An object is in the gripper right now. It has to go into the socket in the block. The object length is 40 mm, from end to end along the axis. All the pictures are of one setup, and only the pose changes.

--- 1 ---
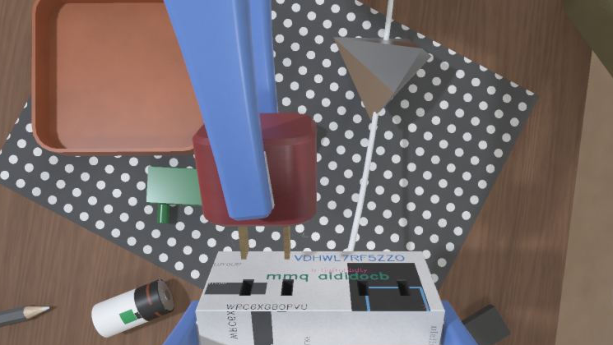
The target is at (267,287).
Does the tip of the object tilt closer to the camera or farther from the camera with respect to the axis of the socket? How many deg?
0°

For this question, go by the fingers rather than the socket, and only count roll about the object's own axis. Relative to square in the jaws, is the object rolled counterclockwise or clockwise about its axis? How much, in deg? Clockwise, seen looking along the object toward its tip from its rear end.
0°
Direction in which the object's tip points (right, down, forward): [0.00, 0.88, 0.47]

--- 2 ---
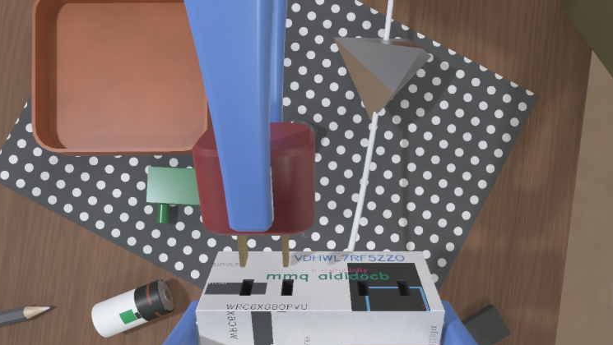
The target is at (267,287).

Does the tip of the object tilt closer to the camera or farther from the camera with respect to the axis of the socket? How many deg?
0°

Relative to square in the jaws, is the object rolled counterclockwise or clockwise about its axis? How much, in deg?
0°
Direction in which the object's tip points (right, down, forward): [0.00, 0.88, 0.47]

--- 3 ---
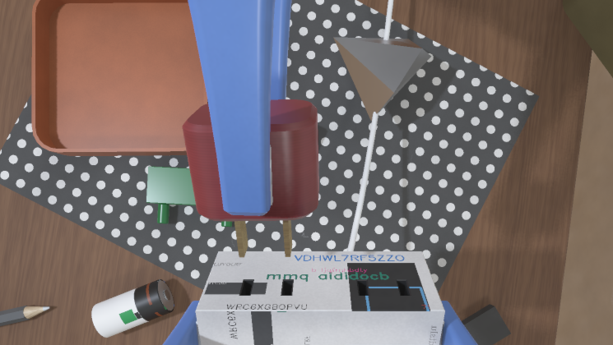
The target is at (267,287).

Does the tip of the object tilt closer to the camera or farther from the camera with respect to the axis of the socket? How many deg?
0°

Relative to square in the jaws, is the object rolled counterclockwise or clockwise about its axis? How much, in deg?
0°
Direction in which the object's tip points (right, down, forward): [0.02, 0.88, 0.47]

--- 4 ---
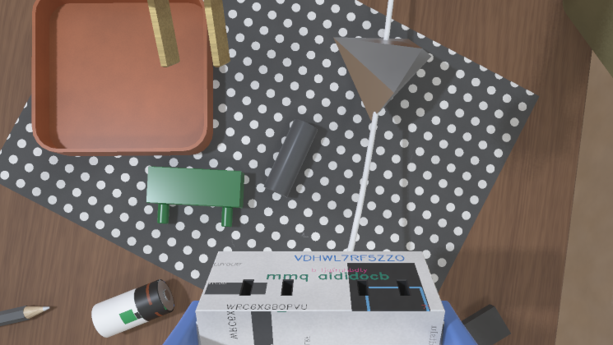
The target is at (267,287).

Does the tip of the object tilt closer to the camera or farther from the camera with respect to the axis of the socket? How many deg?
1° farther
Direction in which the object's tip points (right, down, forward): [0.04, 0.87, 0.49]

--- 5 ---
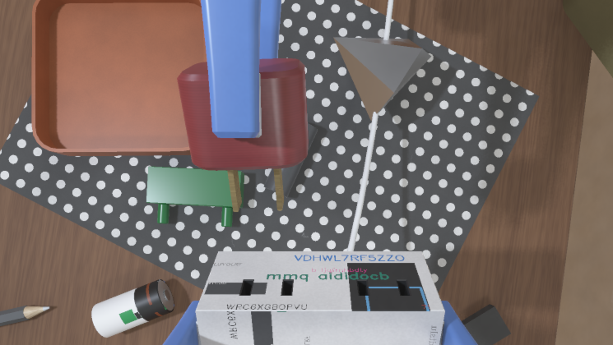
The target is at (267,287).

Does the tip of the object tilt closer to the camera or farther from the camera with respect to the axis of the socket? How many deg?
1° closer

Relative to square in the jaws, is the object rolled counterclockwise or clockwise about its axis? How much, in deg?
1° clockwise
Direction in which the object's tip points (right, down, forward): [0.03, 0.89, 0.46]

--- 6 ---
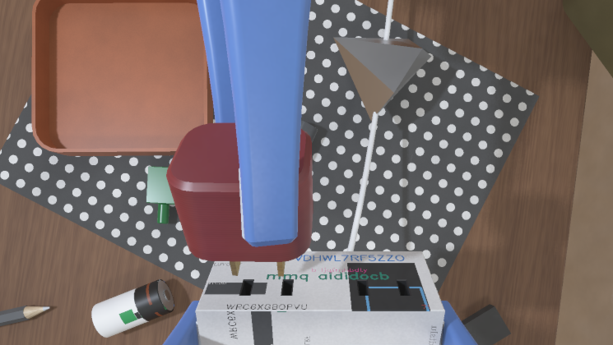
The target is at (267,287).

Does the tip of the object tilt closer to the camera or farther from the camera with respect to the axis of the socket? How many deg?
14° farther

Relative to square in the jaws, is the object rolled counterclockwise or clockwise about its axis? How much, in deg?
21° clockwise
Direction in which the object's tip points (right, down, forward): [0.00, 0.73, 0.68]

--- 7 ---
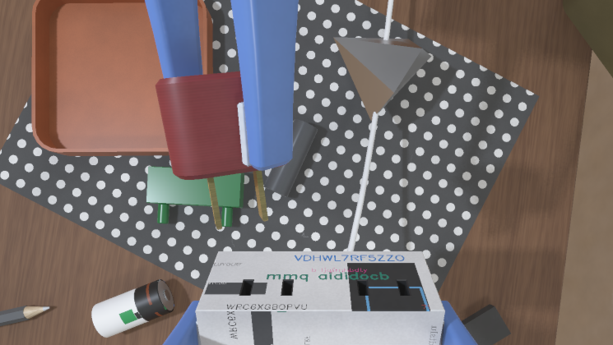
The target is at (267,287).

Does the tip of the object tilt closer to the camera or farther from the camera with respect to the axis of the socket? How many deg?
11° closer

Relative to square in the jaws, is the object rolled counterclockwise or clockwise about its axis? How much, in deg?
22° clockwise
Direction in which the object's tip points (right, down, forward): [0.09, 0.95, 0.31]

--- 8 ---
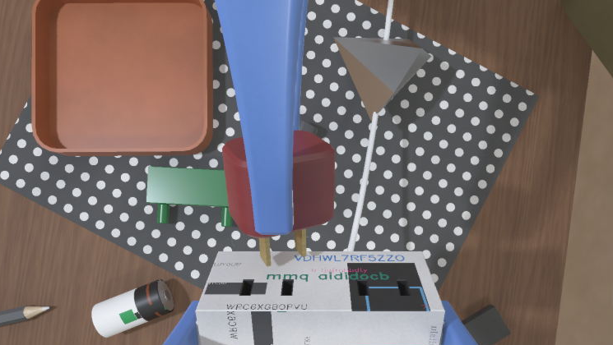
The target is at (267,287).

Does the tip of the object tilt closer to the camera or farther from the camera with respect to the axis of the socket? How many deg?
0°

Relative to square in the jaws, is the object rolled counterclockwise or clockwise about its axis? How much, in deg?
26° counterclockwise
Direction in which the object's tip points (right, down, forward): [0.00, 0.88, 0.47]
